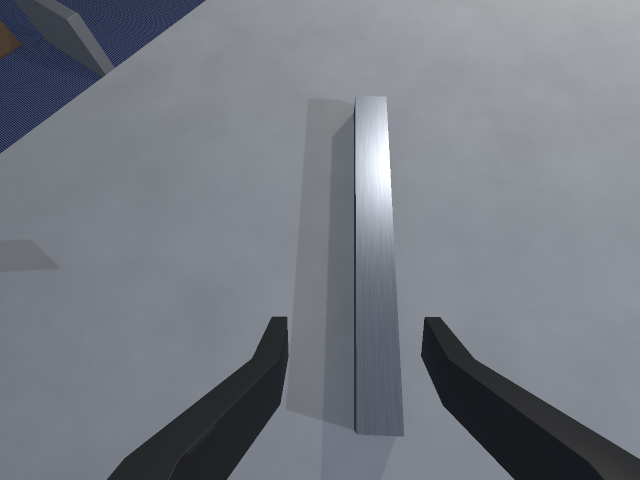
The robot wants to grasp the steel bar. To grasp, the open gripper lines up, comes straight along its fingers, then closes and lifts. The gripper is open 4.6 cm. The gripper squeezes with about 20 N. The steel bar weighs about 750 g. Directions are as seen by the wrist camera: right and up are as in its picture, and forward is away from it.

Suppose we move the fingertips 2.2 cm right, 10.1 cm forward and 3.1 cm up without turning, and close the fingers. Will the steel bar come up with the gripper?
Yes
